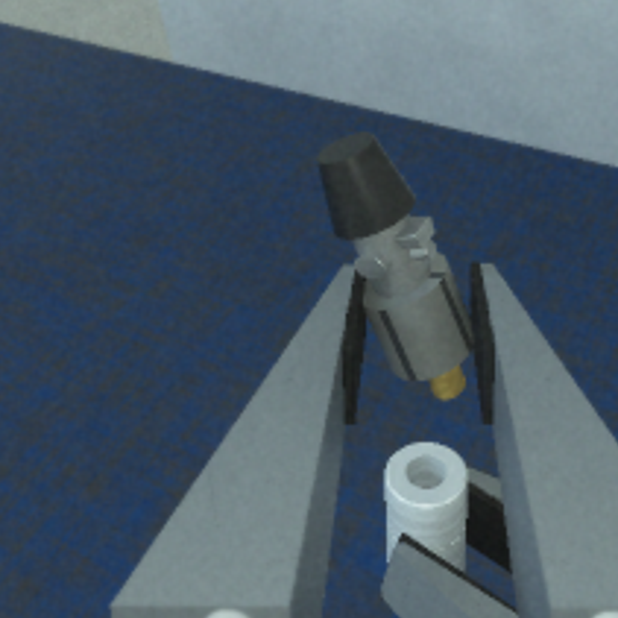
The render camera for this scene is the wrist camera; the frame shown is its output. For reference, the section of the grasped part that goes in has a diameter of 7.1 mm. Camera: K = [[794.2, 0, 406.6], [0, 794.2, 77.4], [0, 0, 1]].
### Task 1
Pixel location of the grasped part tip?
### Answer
(450, 387)

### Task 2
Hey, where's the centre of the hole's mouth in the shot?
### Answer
(426, 471)

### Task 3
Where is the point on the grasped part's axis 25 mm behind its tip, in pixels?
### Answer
(406, 287)

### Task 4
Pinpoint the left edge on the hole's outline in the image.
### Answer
(405, 471)

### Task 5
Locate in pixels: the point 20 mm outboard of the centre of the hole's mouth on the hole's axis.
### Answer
(426, 388)

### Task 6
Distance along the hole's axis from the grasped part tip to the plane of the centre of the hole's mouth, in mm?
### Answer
11 mm

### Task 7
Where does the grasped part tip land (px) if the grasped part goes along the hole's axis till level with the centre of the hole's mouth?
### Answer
(449, 430)

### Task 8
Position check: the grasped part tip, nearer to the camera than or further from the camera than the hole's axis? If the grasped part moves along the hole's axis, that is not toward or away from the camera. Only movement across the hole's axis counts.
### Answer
further

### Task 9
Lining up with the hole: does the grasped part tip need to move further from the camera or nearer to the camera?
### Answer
nearer

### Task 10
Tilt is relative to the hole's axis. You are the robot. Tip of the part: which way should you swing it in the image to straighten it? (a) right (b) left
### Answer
b

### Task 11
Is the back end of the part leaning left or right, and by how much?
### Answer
Left, 20°
